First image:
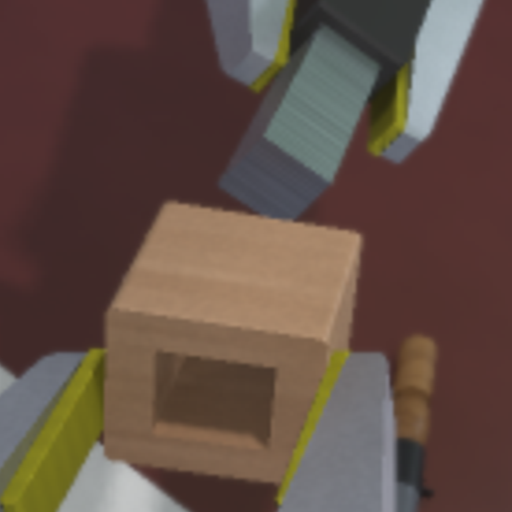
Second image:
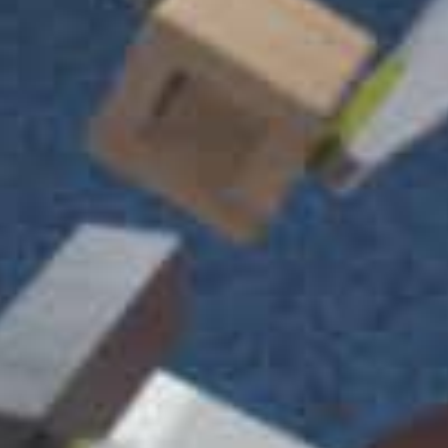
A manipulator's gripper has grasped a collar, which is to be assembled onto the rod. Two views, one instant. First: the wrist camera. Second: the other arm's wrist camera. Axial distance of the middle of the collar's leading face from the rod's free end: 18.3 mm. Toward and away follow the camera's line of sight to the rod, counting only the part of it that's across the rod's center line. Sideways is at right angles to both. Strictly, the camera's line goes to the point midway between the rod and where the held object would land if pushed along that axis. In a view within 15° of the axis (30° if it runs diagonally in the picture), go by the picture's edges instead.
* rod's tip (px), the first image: (274, 184)
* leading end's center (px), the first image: (258, 289)
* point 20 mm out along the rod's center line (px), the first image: (215, 304)
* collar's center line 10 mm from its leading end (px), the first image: (229, 362)
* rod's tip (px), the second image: (138, 273)
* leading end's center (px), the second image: (201, 133)
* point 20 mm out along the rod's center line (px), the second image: (235, 152)
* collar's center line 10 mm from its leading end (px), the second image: (241, 82)
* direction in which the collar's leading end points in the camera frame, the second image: [-0.19, 0.44, -0.88]
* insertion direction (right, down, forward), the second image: [-0.22, 0.44, -0.87]
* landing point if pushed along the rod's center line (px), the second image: (109, 242)
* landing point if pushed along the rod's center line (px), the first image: (307, 180)
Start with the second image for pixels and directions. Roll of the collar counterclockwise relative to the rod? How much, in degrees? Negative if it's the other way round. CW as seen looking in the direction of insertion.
30.7
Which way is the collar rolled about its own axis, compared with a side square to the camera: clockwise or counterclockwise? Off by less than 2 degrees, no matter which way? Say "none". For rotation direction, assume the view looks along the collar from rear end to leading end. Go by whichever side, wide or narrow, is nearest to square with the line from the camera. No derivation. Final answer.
clockwise
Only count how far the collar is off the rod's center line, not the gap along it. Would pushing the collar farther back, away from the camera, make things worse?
No
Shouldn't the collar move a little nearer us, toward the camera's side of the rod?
No
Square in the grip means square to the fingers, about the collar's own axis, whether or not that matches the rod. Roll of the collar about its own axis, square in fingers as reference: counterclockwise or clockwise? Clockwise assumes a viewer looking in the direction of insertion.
clockwise
